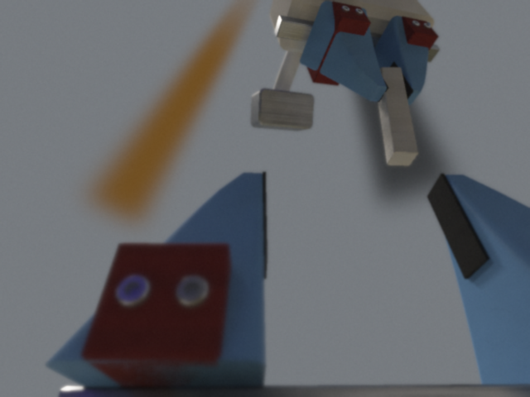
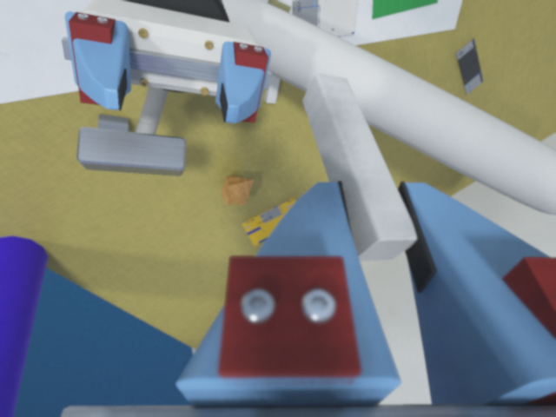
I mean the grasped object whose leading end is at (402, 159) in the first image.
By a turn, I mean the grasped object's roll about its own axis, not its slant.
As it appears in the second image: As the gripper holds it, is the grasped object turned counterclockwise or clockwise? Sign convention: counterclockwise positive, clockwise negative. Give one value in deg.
-17.5
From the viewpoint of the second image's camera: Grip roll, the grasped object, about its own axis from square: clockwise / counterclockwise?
clockwise
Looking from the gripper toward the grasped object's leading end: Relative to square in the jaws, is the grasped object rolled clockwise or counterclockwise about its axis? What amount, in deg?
clockwise, 17.5°
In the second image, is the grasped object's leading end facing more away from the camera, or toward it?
away
